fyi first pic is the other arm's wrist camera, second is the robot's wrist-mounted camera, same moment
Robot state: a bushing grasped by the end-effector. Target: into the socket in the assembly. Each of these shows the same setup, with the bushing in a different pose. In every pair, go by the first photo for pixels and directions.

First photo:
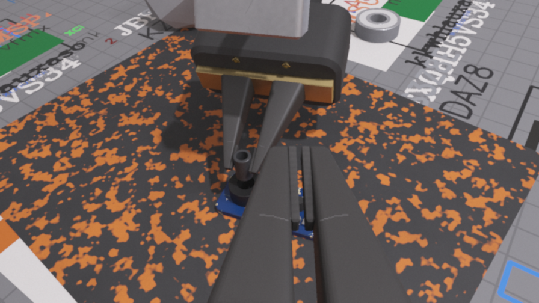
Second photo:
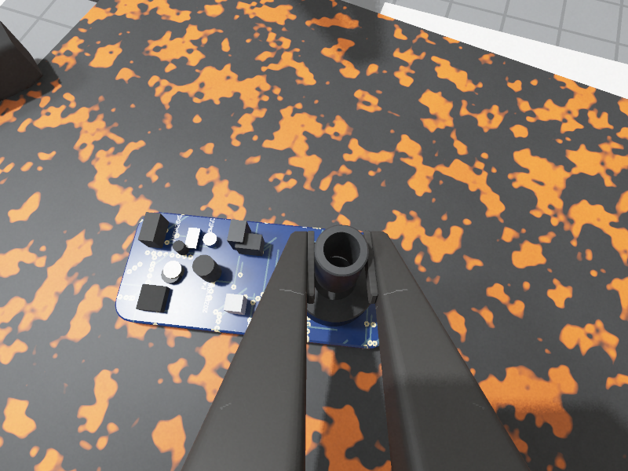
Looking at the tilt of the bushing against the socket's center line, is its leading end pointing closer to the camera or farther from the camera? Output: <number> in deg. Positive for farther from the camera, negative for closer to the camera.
0
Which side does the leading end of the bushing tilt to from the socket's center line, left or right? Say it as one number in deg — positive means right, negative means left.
0
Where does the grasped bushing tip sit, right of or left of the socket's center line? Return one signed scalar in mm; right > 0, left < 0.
0.0
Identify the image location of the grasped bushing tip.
(244, 174)
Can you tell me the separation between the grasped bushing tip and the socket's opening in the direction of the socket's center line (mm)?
8.2 mm

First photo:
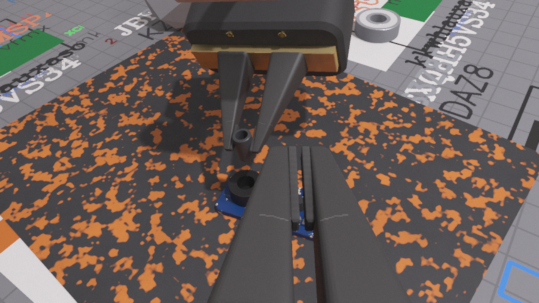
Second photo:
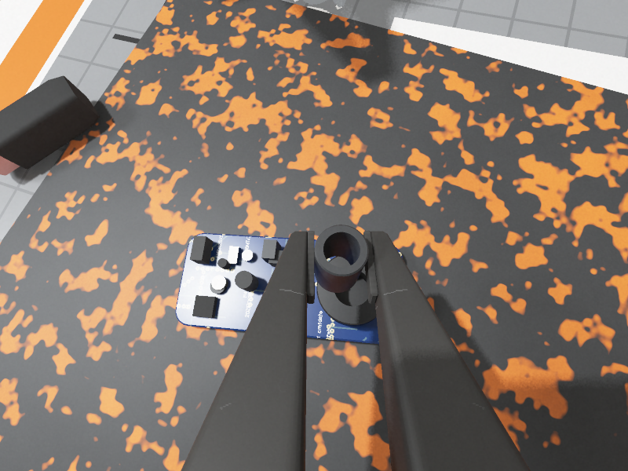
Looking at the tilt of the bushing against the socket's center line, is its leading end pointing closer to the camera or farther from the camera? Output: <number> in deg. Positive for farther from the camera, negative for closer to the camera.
1
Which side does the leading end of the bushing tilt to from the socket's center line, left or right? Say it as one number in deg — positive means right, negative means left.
7
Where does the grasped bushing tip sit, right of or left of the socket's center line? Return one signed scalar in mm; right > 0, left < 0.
3.5
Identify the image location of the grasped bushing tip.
(247, 155)
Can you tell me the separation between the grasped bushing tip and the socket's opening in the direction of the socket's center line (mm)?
28.2 mm

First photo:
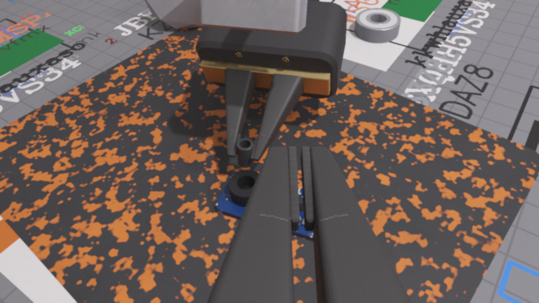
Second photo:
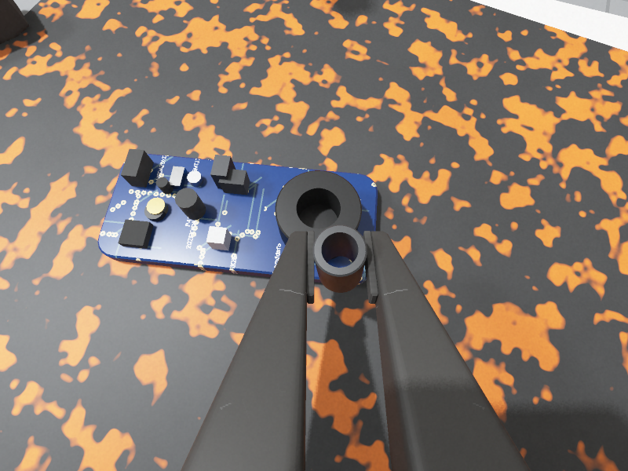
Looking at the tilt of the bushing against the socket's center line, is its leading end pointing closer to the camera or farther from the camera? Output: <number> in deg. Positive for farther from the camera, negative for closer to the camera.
1
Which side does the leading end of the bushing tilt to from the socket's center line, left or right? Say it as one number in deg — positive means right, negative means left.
-4
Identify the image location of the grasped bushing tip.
(245, 161)
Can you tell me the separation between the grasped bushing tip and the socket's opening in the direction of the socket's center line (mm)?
0.6 mm

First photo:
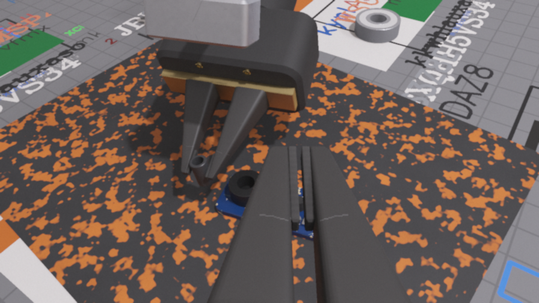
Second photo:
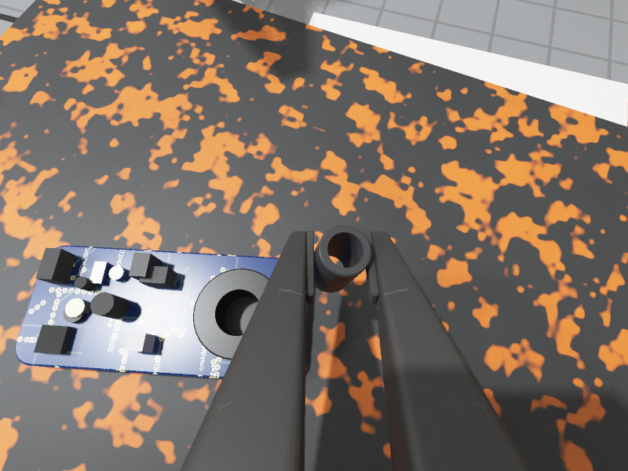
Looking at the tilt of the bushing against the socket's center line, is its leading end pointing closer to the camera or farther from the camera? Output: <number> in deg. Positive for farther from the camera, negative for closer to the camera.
-4
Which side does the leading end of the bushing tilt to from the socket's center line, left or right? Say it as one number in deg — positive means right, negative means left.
7
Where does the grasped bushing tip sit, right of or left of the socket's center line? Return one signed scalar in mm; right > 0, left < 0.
-25.7
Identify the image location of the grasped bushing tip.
(206, 180)
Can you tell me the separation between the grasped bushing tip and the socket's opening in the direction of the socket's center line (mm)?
6.5 mm

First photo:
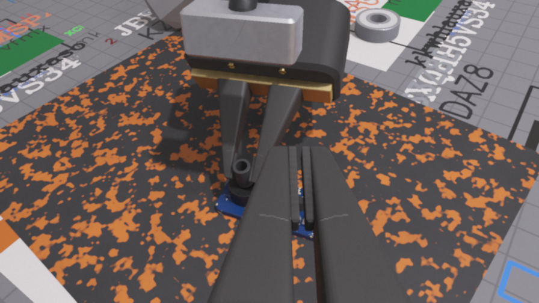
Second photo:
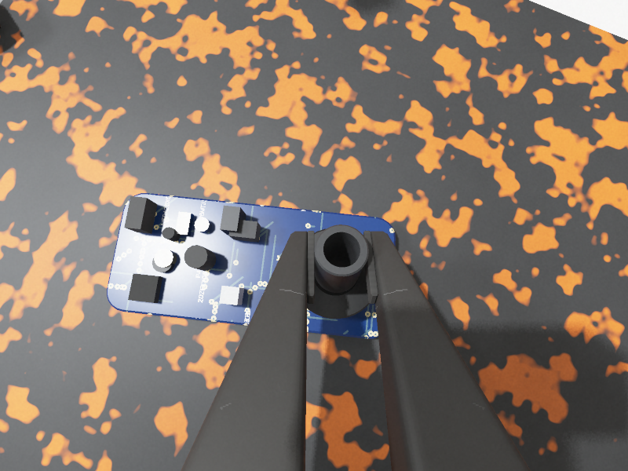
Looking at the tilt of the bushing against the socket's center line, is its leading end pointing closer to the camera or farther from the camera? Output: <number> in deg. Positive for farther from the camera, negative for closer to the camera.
9
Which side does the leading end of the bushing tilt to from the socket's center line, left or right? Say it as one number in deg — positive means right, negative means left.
4
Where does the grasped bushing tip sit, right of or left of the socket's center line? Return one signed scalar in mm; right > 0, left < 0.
-0.2
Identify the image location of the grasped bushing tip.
(245, 180)
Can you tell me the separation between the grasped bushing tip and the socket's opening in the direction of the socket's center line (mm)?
2.3 mm

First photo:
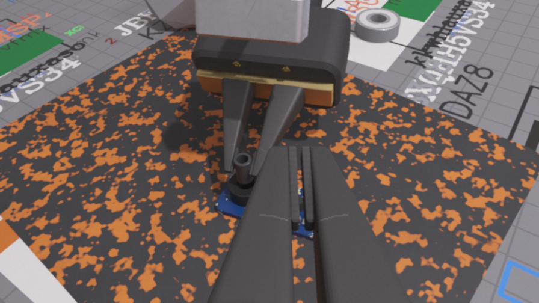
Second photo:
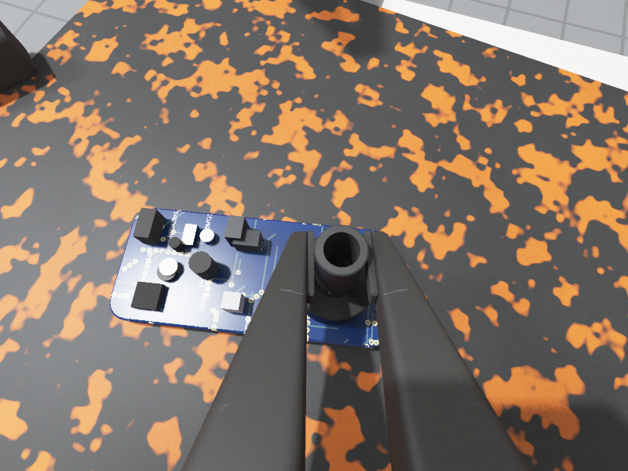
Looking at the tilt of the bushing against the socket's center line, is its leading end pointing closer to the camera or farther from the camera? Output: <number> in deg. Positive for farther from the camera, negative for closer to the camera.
0
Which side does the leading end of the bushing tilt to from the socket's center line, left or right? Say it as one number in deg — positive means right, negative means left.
0
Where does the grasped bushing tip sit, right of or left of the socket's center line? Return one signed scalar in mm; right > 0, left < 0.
0.0
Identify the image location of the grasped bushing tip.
(245, 177)
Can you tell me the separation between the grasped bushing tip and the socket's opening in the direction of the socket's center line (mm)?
5.1 mm
